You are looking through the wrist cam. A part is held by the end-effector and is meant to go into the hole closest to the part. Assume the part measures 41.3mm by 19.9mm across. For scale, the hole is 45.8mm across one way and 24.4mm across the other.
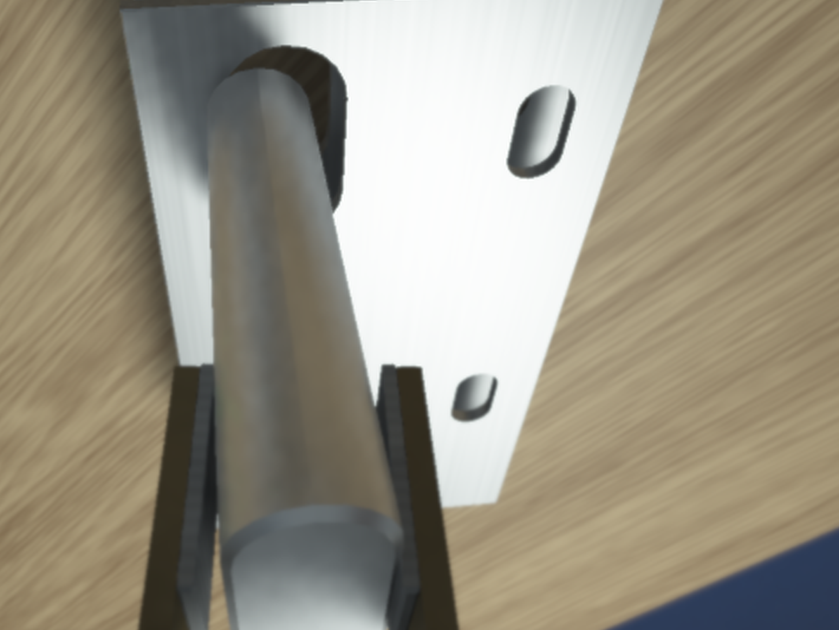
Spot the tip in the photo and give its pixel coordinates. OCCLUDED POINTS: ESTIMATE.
(260, 158)

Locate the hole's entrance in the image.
(285, 150)

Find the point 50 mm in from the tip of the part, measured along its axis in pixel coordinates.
(282, 344)

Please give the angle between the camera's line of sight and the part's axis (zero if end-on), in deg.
35 deg

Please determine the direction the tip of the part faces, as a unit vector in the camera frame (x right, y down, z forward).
[-0.10, -0.67, 0.73]

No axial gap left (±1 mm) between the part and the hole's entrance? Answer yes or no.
Yes

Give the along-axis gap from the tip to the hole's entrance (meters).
0.0002 m

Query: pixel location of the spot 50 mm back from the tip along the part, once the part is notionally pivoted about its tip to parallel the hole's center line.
(281, 345)

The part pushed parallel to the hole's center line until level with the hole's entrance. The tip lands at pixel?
(260, 157)

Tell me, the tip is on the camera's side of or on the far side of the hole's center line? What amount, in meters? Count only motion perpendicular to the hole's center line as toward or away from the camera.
Far side, 0.0009 m
